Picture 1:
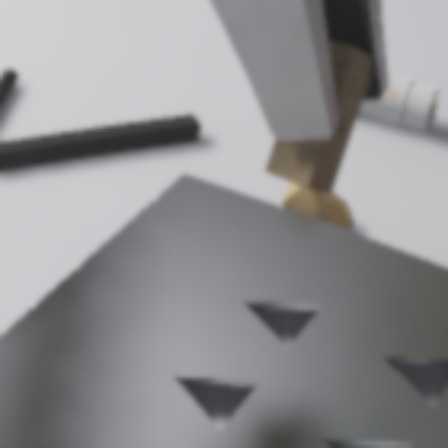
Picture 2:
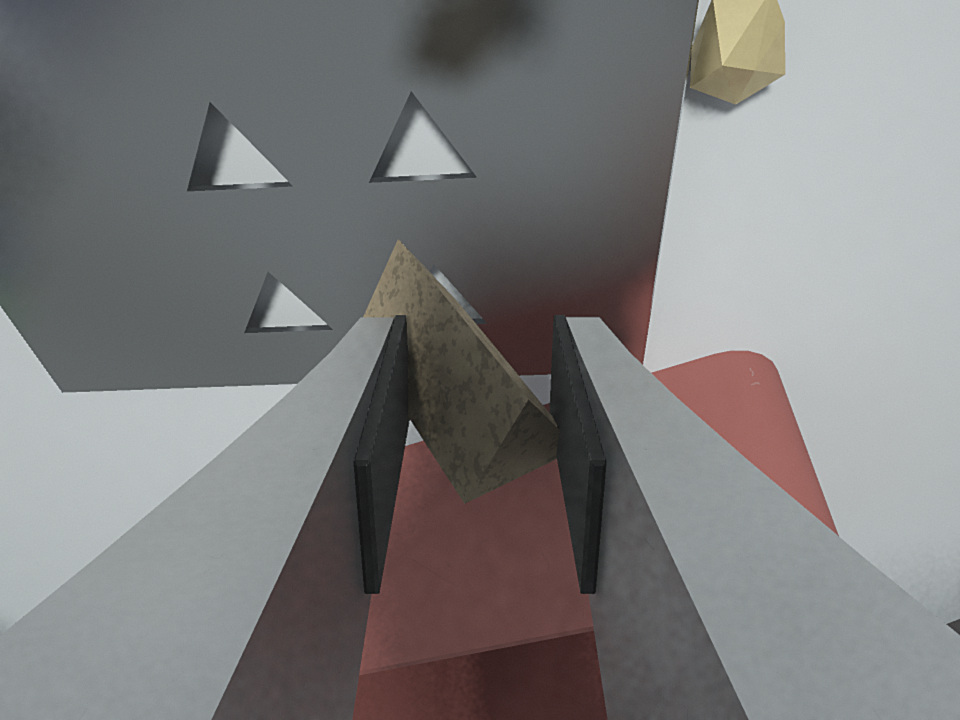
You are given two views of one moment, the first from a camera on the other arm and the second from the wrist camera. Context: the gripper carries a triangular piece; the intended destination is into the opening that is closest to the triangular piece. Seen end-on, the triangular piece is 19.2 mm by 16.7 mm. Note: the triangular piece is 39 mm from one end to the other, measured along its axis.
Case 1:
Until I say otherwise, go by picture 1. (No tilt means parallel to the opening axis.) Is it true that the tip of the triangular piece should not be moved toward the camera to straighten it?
Yes

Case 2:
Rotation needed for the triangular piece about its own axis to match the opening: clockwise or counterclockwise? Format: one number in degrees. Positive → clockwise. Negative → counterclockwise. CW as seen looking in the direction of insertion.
-3

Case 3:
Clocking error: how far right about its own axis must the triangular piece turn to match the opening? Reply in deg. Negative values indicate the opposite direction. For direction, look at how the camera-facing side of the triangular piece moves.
3

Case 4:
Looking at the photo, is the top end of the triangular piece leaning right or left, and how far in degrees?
Right, 11°

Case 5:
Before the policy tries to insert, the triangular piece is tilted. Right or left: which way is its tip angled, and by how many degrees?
Left, 11 degrees

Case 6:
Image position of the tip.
[300, 185]

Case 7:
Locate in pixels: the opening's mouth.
[284, 317]

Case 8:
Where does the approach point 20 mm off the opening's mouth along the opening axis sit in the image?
[292, 260]

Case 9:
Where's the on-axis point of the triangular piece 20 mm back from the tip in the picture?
[324, 113]

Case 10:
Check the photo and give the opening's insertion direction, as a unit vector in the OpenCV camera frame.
[-0.02, 0.68, 0.73]

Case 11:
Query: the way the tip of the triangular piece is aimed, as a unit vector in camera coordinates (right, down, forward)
[-0.29, 0.89, 0.35]

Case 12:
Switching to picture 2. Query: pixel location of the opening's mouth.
[419, 152]

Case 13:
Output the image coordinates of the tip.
[403, 292]

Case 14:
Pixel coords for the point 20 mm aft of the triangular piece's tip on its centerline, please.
[460, 366]

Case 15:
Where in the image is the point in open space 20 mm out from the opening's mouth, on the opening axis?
[413, 208]

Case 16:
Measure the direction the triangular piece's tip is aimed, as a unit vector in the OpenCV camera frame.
[-0.50, -0.63, 0.60]

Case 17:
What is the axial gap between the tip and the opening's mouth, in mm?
44.6

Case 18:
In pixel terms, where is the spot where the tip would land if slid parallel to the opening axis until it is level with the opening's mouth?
[418, 150]

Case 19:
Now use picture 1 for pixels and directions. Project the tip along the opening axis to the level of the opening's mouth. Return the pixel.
[282, 317]

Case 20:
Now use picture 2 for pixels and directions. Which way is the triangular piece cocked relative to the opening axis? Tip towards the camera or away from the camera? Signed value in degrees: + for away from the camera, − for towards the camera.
6
